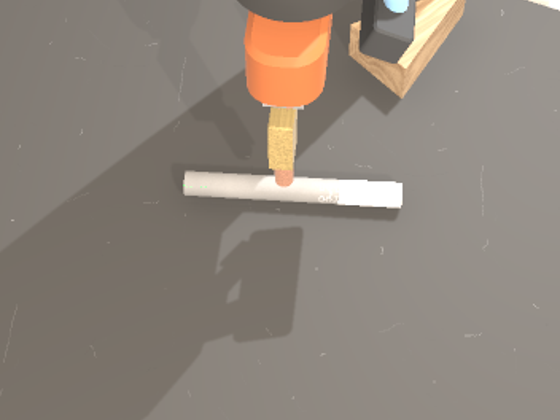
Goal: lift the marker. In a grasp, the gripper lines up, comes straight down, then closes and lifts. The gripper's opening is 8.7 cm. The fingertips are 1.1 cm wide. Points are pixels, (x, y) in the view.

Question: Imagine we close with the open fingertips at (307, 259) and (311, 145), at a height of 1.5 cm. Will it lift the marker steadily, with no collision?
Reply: No
